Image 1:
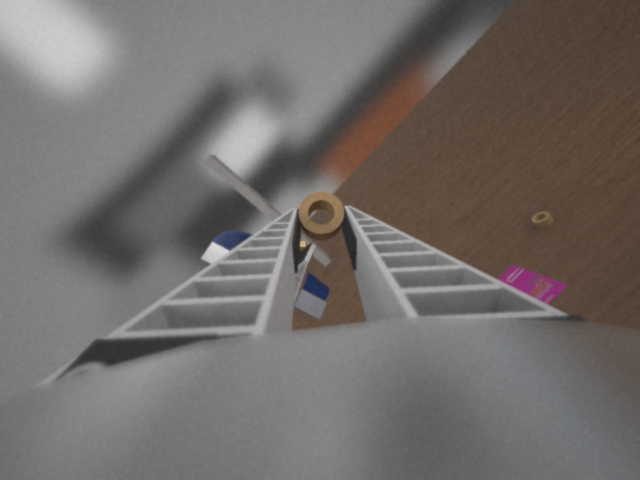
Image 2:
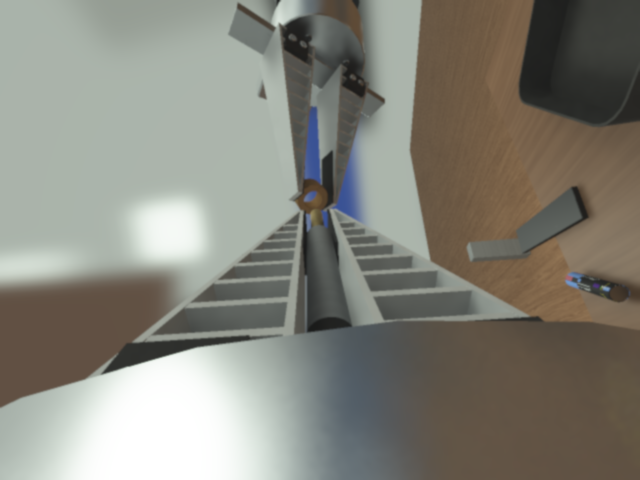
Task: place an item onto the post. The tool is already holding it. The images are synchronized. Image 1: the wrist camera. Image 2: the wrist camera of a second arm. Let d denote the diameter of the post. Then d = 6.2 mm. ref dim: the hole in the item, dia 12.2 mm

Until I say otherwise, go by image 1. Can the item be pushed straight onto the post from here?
No. Swing the item's tail end 20° right and 4° up in the image, pivoting on its leading end. Then slide it straight on.
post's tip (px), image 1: (302, 243)
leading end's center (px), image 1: (321, 220)
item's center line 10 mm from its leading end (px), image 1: (321, 212)
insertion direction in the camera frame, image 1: [-0.35, 0.33, 0.88]
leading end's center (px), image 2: (313, 200)
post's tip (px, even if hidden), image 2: (316, 213)
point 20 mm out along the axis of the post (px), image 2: (315, 203)
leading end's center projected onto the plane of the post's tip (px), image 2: (314, 215)
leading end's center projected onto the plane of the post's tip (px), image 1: (302, 241)
